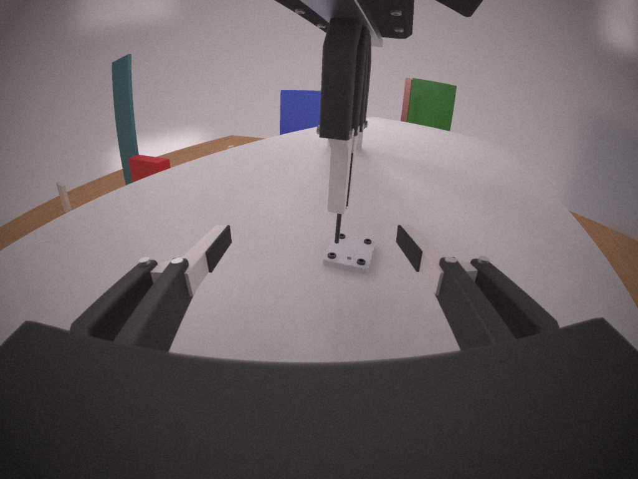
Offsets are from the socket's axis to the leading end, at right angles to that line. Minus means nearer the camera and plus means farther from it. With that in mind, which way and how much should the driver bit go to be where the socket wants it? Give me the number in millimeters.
+3.1 mm

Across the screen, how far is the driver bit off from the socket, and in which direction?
9.4 mm to the left

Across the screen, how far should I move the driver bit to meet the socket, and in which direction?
9.4 mm to the right
